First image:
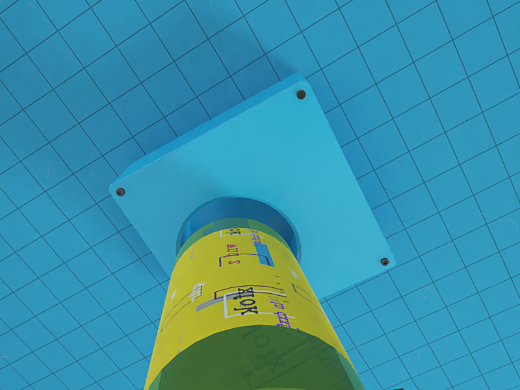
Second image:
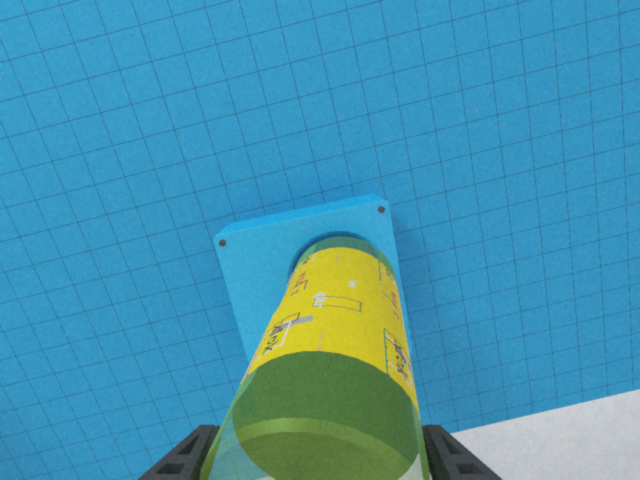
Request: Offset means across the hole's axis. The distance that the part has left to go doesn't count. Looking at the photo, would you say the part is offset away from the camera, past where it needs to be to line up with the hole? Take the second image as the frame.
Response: No
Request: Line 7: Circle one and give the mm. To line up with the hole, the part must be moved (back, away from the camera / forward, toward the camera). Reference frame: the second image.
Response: Back, away from the camera, 3.3 mm
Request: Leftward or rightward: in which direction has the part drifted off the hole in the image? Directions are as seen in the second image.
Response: Rightward
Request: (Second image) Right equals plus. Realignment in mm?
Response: -3.1 mm
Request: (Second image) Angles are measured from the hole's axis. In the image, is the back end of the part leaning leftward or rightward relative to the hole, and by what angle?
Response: Leftward, 10.7°
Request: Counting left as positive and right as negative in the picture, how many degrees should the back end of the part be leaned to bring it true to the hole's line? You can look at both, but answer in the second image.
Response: -10.7°
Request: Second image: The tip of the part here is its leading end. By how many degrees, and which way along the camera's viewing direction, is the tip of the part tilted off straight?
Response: 3.9° toward the camera
